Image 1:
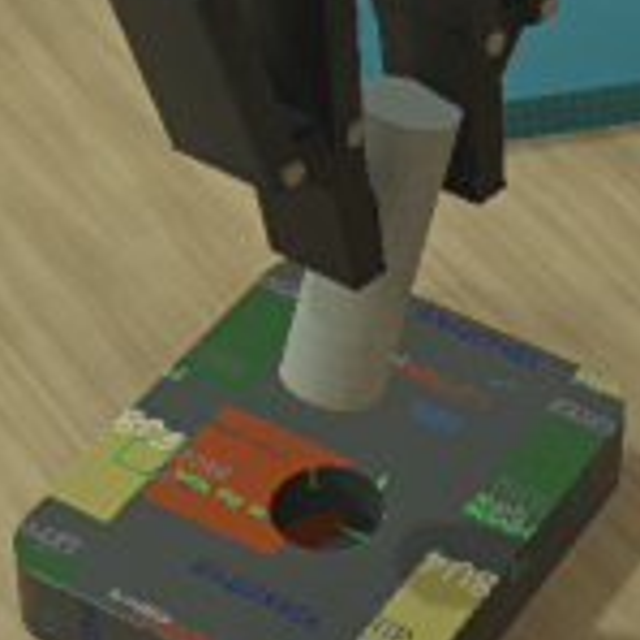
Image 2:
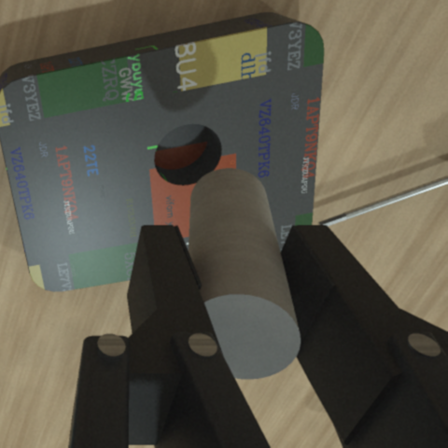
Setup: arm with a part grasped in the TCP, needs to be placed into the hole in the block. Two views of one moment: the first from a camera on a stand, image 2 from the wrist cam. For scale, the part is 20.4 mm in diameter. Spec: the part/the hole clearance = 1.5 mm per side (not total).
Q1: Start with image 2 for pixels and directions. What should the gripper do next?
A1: Tilt the part's rear end 19° right, pivoting on its tip. Shift the part 1.4 mm toward the bottom of the picture. Then push it straight in.
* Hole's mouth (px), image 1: (326,507)
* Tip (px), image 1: (331,381)
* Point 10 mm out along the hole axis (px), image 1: (326,473)
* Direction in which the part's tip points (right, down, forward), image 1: [-0.28, 0.86, 0.42]
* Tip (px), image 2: (227,200)
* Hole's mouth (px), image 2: (187,155)
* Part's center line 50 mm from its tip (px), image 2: (237,303)
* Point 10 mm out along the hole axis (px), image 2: (197,167)
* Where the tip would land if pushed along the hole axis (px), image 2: (188,151)
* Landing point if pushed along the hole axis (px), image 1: (332,511)

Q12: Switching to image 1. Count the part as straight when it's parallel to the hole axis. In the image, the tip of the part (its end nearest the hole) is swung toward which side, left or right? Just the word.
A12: left

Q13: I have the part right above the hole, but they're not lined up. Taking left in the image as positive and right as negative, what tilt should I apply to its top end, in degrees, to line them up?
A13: 14°
